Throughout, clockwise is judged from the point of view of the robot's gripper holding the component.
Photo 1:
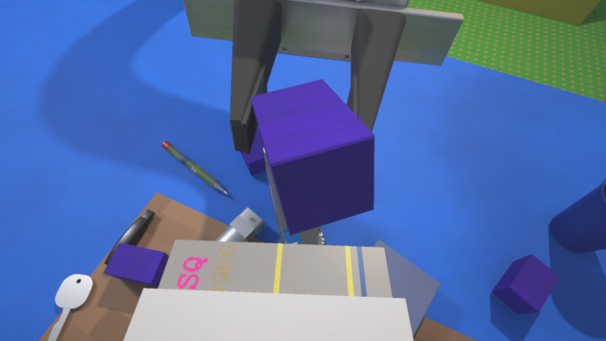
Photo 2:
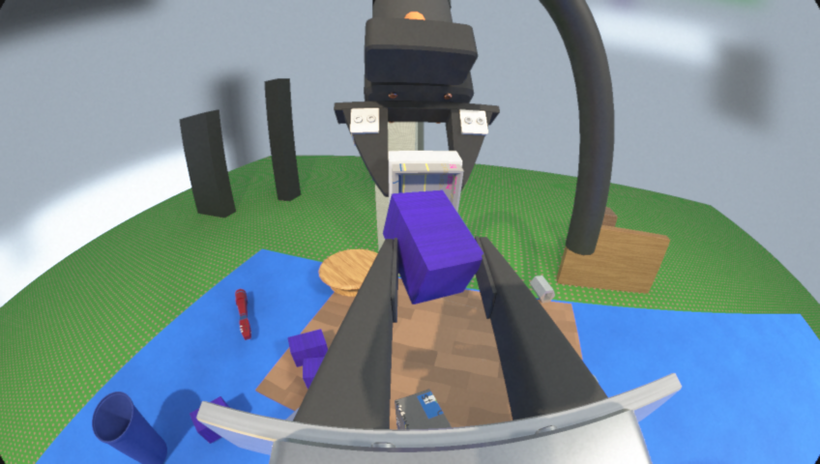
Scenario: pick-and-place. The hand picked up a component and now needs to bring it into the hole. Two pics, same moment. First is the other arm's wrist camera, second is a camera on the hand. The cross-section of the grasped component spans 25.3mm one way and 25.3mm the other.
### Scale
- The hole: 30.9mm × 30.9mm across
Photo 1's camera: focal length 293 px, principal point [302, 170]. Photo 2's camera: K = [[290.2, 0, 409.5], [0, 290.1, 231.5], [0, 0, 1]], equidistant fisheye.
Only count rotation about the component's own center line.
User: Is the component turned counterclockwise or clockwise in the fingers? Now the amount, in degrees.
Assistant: Clockwise, 14 degrees

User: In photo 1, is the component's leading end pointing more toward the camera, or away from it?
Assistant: Toward

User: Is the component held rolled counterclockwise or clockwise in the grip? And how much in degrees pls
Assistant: Clockwise, 14 degrees
